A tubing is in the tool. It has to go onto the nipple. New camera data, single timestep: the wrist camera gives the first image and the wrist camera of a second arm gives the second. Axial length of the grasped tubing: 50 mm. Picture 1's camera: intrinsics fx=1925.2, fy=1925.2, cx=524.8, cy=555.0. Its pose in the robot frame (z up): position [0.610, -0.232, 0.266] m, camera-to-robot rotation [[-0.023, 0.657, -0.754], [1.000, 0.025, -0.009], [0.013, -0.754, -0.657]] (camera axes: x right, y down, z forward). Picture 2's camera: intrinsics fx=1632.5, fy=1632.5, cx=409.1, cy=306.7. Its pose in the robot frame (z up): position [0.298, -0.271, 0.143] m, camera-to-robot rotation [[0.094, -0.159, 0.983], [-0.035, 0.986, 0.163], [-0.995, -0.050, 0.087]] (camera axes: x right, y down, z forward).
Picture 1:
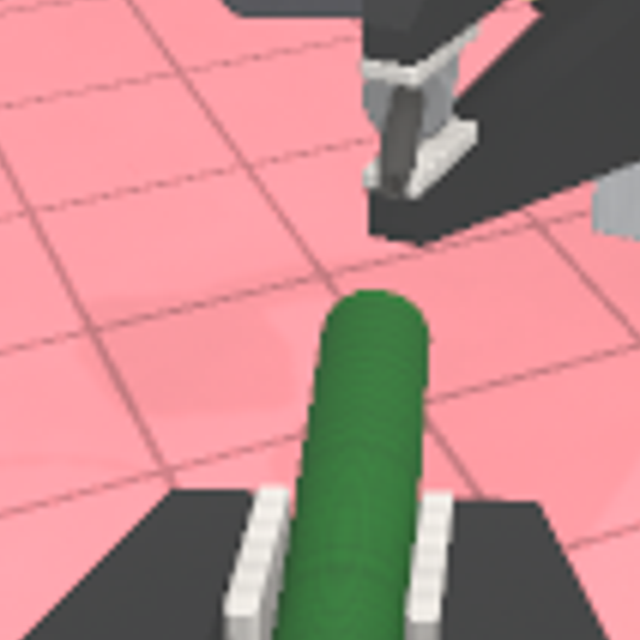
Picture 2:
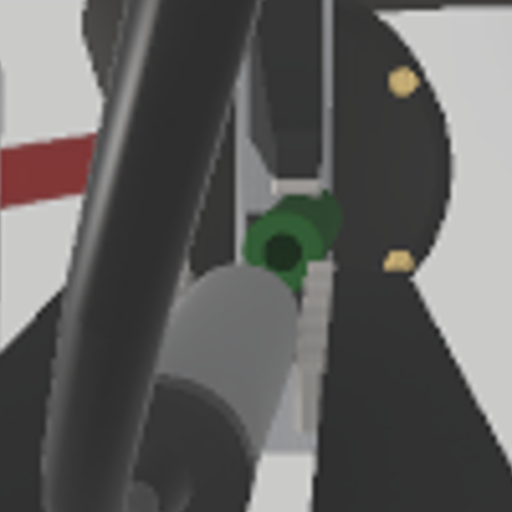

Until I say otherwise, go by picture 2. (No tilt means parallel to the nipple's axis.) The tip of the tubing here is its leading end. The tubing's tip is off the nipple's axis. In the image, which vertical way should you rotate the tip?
Down
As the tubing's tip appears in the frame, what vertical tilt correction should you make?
Tip tilted down
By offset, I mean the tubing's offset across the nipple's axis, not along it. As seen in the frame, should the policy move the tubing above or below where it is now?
Above
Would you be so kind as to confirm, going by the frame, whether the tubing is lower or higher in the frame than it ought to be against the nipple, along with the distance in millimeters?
Lower, 1 mm
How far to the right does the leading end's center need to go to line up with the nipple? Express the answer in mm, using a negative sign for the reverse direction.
0
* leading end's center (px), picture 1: (376, 335)
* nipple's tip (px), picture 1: (392, 183)
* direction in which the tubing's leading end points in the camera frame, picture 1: [-0.01, -0.59, 0.81]
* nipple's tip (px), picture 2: (262, 285)
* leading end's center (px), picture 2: (282, 252)
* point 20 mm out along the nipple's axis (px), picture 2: (279, 256)
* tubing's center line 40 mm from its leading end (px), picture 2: (305, 223)
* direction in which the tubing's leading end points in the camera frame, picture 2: [0.00, 0.13, -0.99]
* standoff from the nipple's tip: 31 mm
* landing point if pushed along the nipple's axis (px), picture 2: (257, 296)
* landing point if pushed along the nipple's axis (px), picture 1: (403, 179)
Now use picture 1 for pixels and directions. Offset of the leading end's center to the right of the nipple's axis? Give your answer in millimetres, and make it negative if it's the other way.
1
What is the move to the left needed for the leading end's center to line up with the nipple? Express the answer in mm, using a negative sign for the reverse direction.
1
